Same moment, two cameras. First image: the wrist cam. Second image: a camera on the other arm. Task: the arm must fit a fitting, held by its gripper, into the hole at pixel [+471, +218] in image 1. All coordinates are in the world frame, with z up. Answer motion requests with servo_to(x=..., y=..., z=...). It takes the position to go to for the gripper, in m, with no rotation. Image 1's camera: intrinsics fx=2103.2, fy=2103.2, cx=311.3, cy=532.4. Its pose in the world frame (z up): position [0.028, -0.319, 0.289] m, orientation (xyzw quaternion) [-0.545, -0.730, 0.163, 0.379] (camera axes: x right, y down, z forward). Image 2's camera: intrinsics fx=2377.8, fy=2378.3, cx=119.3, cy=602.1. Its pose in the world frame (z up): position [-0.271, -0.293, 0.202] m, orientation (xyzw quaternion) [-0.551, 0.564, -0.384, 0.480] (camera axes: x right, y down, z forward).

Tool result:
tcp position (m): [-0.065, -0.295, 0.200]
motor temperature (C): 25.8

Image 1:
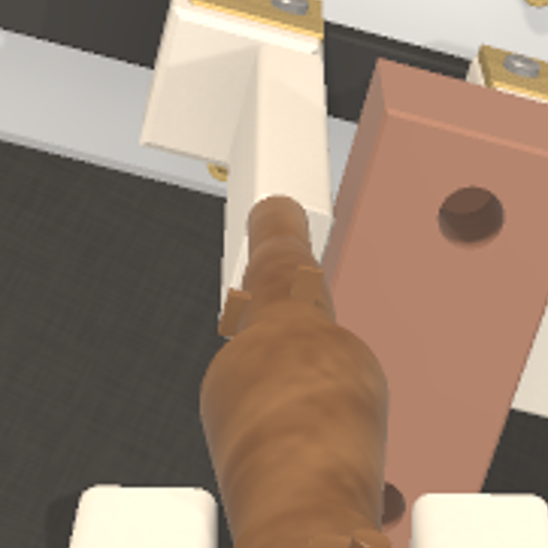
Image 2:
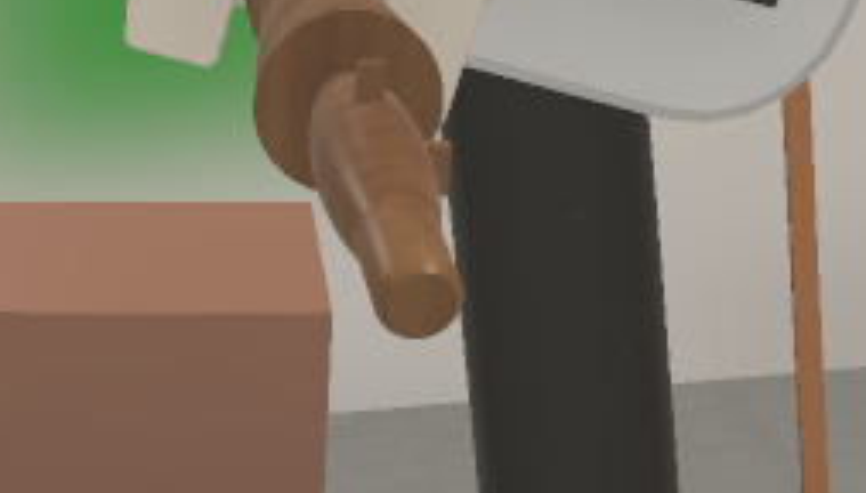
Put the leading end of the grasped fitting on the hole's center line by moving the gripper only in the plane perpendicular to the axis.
servo_to(x=-0.067, y=-0.277, z=0.204)
